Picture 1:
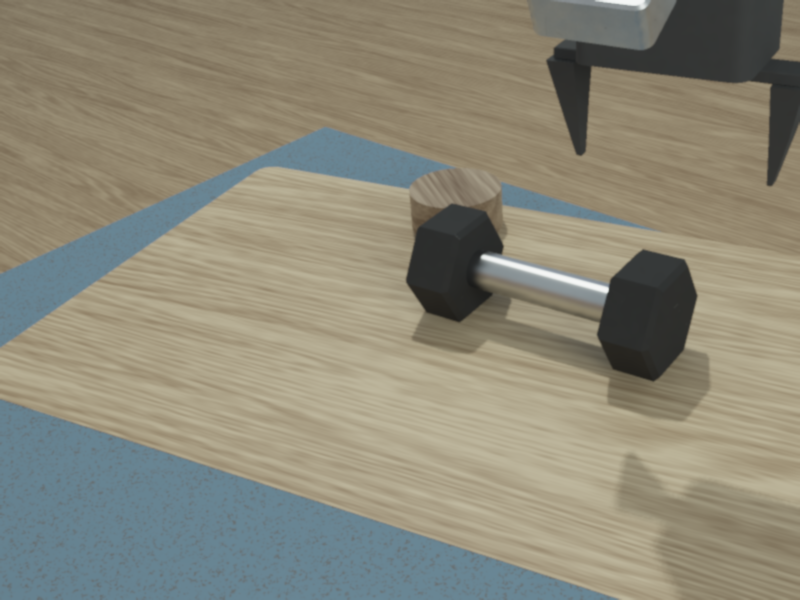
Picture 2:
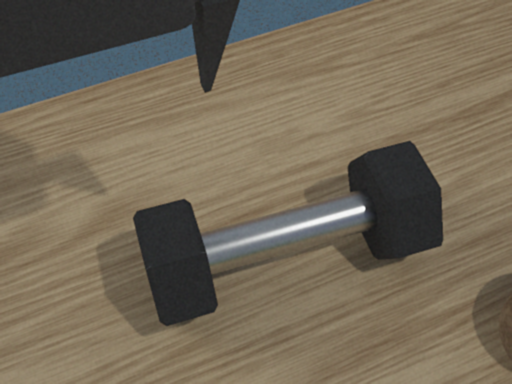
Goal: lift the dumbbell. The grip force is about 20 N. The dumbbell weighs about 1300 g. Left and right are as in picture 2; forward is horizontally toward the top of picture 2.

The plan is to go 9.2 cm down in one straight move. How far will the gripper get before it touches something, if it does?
All the way
